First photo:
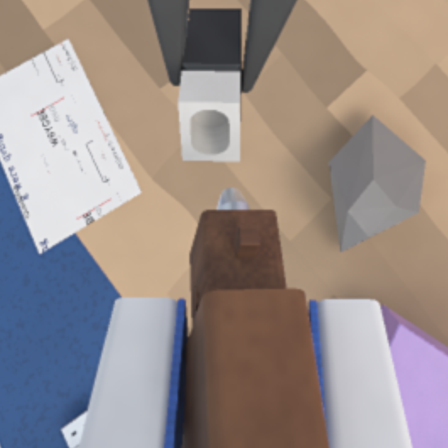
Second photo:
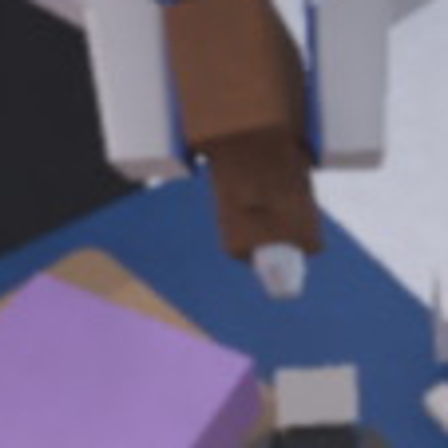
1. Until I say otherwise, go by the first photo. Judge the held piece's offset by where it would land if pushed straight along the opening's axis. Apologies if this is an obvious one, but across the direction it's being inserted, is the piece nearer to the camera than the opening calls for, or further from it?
further

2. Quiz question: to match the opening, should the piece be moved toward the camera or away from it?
Toward it

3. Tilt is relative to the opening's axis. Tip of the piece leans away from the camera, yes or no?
No

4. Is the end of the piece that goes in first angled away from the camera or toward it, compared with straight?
toward

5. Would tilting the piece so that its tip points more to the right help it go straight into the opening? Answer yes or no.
yes

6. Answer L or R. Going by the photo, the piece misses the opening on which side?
R

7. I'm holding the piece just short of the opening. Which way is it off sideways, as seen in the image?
Right.

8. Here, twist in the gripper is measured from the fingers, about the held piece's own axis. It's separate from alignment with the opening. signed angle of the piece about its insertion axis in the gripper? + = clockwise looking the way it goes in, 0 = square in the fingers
+11°

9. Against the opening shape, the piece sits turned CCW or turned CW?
CW
